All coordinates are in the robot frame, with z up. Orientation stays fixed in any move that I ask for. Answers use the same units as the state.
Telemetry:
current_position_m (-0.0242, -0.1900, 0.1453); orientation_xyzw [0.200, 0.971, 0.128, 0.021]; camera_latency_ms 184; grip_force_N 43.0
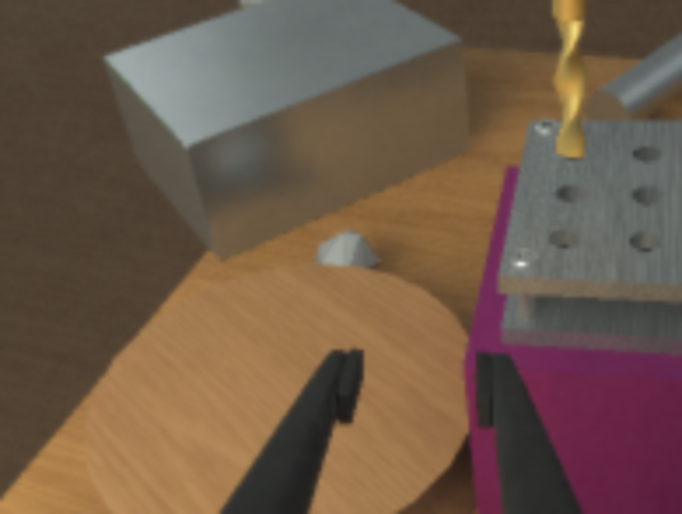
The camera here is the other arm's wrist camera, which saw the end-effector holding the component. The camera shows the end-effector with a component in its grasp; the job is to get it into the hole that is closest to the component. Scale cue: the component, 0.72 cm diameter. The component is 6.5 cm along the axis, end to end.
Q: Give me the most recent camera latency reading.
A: 184 ms

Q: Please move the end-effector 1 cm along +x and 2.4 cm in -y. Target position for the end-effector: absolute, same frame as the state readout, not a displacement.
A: (-0.0142, -0.2140, 0.1453)
